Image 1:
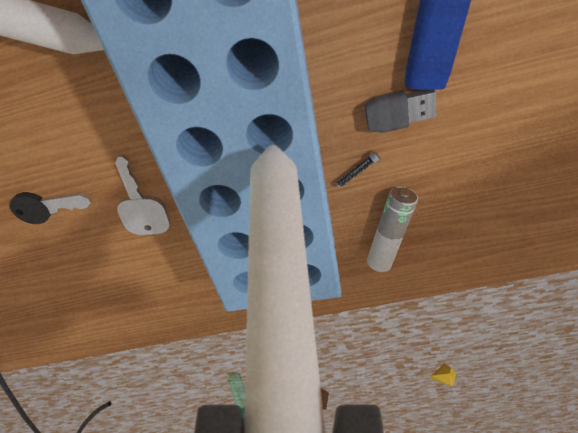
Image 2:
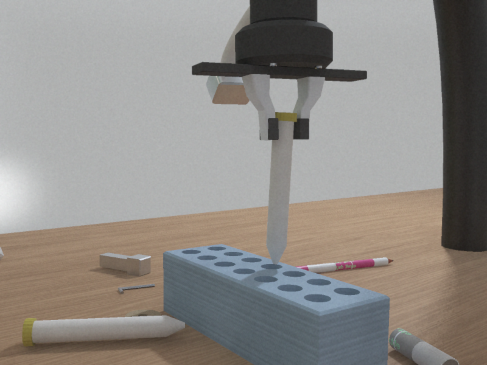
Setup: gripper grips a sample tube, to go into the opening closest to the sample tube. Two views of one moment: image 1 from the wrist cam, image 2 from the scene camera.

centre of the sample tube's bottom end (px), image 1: (272, 149)
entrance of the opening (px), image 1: (269, 135)
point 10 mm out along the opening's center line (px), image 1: (269, 152)
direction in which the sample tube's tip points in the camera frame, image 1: [-0.05, -0.68, 0.73]
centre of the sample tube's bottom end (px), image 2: (275, 263)
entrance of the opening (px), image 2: (271, 266)
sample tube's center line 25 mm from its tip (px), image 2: (277, 228)
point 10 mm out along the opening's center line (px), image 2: (271, 252)
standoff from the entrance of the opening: 2.9 mm
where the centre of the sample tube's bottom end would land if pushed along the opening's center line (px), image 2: (275, 267)
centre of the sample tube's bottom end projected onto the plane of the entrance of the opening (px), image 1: (272, 144)
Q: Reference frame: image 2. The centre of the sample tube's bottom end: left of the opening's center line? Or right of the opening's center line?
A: right
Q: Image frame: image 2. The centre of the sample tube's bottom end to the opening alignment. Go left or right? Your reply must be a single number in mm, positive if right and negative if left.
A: -2.6
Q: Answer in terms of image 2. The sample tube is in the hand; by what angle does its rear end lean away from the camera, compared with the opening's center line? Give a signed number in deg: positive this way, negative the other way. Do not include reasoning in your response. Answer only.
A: 0
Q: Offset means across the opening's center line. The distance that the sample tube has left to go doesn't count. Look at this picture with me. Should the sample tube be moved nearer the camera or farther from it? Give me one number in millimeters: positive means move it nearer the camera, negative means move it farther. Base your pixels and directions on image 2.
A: -2.7 mm
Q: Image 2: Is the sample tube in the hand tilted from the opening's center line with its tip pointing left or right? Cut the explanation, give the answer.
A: left
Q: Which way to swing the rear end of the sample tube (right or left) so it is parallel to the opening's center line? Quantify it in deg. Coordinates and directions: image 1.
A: 2° left
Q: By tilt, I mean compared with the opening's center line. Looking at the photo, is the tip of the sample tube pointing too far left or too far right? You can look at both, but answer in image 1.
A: It's pointing too far left.
